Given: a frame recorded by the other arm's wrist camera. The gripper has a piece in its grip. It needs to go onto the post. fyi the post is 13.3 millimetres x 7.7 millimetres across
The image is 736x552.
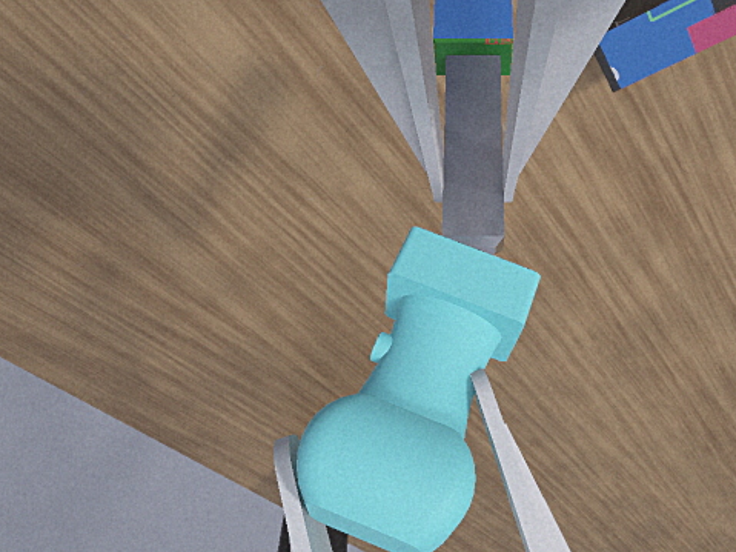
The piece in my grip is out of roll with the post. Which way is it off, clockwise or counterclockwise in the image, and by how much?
Clockwise, by 7°.

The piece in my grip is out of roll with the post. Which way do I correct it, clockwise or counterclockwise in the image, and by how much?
Counterclockwise, by 7°.

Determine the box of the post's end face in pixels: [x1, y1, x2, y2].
[451, 247, 495, 254]

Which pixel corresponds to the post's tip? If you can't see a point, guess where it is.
(473, 251)

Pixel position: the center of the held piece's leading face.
(469, 272)

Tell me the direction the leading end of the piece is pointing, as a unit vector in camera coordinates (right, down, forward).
[0.33, -0.76, 0.56]

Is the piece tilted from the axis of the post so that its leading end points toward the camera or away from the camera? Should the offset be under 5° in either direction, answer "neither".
away

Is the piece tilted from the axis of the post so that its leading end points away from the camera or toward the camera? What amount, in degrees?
away, 10°

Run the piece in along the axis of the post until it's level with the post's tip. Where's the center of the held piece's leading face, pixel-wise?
(469, 172)

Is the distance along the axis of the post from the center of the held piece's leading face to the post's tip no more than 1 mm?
no

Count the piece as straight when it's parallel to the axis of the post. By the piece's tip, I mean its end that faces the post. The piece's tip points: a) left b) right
b

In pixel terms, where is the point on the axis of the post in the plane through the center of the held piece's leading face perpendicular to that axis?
(473, 333)

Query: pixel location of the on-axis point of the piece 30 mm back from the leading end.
(394, 455)

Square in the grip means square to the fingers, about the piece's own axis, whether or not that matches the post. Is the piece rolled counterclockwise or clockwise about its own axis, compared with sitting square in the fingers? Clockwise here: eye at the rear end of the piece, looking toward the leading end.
clockwise

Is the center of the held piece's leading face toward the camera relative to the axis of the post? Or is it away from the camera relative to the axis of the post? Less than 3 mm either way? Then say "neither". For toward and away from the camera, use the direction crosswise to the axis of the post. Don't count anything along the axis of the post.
toward

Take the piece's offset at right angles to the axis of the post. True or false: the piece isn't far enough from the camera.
True
